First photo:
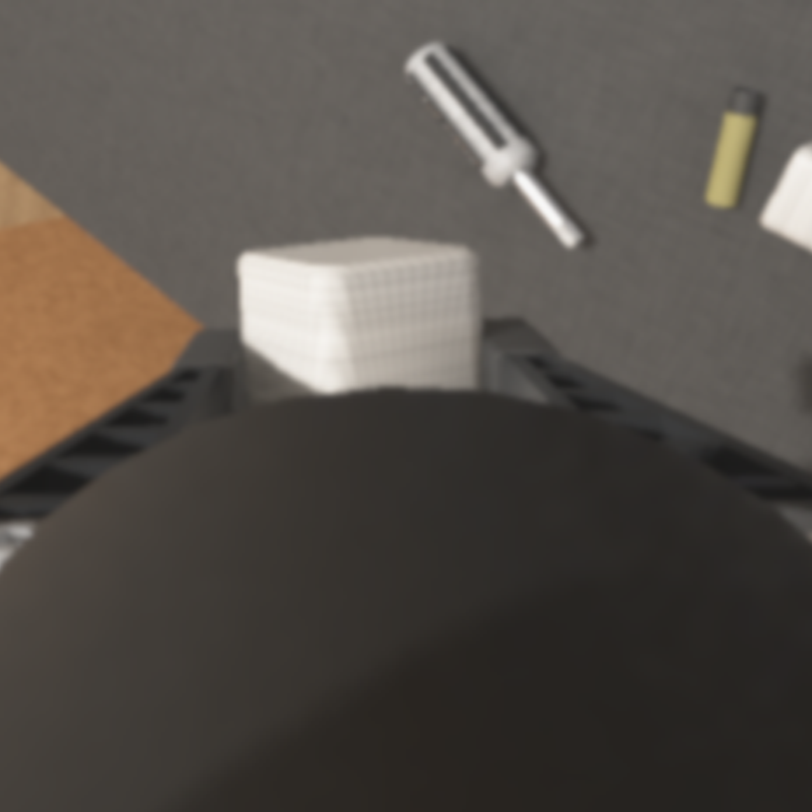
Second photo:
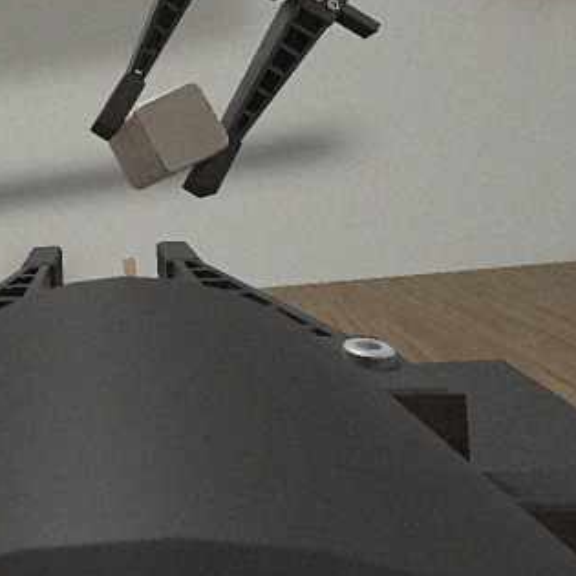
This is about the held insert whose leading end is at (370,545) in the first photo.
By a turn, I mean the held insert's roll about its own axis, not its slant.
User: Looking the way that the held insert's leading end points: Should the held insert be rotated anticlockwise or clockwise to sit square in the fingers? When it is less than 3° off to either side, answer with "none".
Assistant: clockwise
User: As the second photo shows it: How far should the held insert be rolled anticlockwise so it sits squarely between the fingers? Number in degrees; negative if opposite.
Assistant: 31.7
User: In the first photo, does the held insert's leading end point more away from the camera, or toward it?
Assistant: away
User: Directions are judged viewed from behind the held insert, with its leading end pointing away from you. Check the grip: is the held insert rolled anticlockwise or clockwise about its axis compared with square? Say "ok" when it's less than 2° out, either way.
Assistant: anticlockwise
